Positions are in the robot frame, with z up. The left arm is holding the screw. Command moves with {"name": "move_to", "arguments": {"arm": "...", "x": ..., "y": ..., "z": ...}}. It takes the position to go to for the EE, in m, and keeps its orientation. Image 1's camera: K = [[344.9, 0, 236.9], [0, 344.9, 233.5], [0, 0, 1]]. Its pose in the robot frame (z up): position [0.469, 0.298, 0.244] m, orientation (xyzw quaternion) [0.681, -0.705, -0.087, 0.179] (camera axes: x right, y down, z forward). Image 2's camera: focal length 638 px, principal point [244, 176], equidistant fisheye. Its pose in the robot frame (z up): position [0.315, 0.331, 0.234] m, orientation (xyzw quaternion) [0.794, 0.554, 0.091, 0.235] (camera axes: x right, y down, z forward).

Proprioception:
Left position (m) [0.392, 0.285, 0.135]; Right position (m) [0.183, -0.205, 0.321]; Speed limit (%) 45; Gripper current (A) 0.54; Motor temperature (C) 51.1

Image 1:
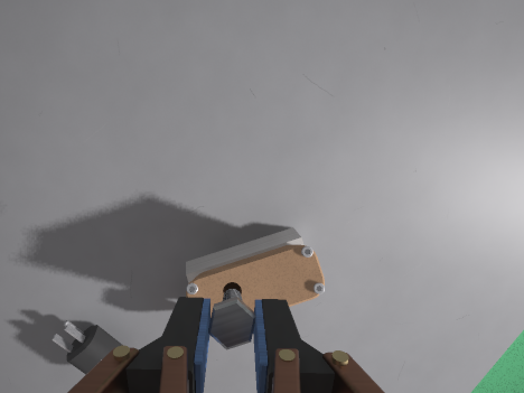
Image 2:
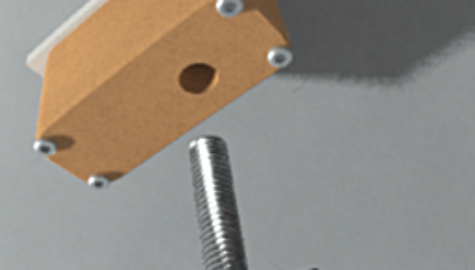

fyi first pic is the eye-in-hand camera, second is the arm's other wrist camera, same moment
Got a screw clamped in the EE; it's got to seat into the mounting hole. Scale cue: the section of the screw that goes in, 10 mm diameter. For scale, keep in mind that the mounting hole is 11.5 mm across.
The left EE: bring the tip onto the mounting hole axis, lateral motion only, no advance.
{"name": "move_to", "arguments": {"arm": "left", "x": 0.391, "y": 0.285, "z": 0.135}}
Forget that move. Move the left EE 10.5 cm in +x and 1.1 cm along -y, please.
{"name": "move_to", "arguments": {"arm": "left", "x": 0.497, "y": 0.274, "z": 0.135}}
